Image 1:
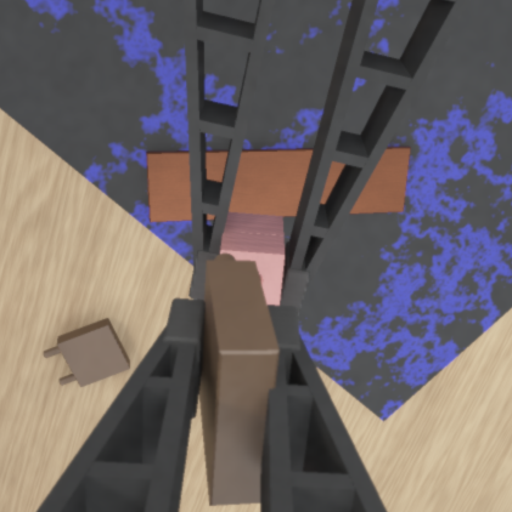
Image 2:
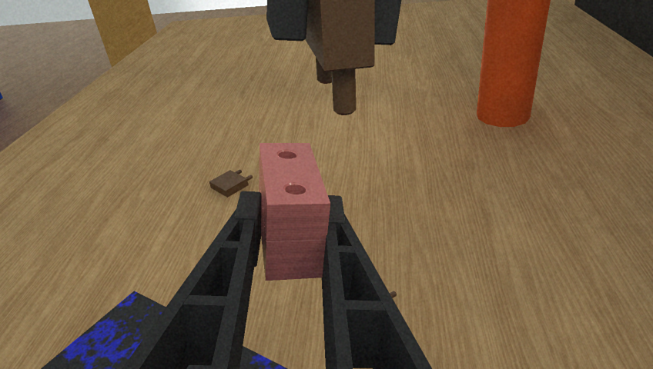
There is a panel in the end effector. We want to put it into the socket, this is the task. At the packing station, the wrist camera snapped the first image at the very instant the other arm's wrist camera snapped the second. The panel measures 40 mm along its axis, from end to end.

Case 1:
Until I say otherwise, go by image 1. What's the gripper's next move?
Swing the panel's tail end 8° left, pivoting on its tip. Move the panel 6.0 mm right and 19.0 mm away from the camera. Then push it straight in.
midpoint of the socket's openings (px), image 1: [247, 315]
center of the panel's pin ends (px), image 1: [221, 305]
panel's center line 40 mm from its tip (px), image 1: [242, 432]
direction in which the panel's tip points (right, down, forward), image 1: [-0.17, -0.48, 0.86]
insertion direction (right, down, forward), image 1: [-0.04, -0.47, 0.88]
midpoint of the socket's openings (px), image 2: [291, 170]
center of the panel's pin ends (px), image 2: [334, 95]
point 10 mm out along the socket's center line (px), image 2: [292, 136]
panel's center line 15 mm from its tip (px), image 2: [331, 23]
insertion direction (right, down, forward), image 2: [-0.08, 0.87, 0.49]
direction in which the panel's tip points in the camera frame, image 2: [0.05, 0.86, 0.50]
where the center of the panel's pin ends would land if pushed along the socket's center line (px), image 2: [324, 205]
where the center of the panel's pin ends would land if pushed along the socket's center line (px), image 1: [227, 246]
